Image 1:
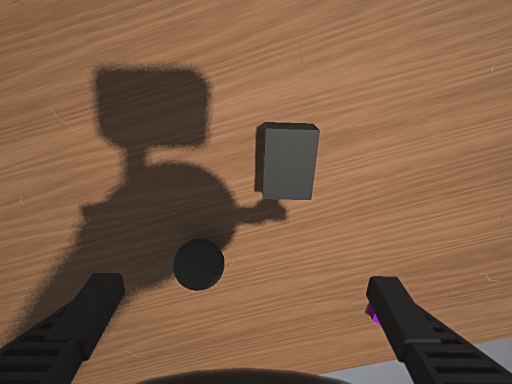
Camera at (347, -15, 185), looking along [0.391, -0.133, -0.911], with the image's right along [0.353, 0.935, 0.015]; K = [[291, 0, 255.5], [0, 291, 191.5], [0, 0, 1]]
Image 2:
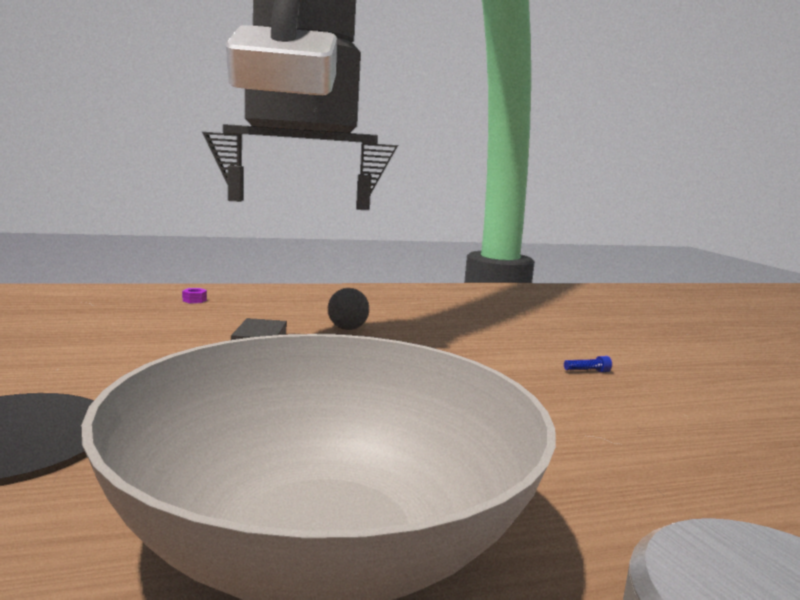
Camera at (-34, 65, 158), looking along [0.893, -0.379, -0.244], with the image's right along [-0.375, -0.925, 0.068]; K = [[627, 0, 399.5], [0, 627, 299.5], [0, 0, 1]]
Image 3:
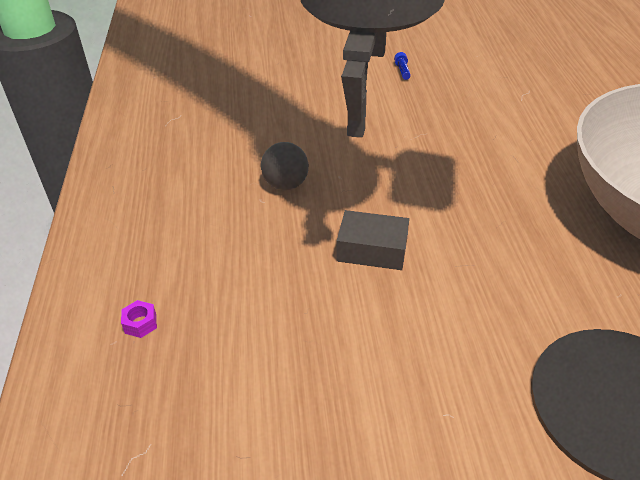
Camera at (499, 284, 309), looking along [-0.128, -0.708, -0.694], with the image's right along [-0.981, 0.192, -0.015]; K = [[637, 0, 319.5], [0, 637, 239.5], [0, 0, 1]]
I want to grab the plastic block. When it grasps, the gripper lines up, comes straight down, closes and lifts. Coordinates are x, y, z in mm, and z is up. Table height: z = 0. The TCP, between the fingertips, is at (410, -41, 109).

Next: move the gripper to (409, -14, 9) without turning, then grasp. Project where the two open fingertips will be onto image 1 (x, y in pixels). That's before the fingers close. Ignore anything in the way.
(224, 159) and (351, 162)

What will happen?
It's held firmly, and lifts cleanly.
